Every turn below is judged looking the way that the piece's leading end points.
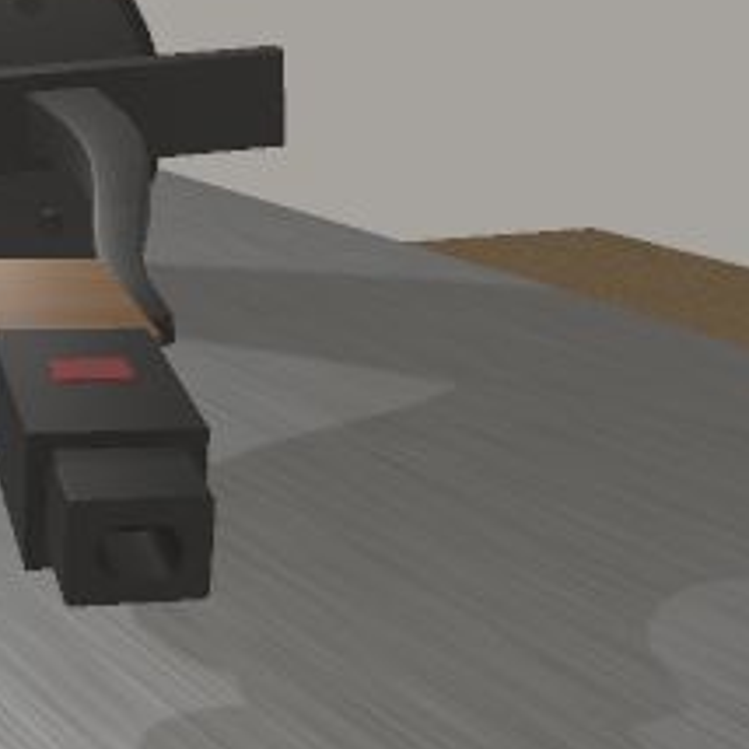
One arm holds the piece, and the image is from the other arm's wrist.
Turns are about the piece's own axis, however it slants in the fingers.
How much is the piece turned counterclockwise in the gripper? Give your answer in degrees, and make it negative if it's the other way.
6
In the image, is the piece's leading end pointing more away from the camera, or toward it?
Toward
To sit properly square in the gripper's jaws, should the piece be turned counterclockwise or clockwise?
Clockwise
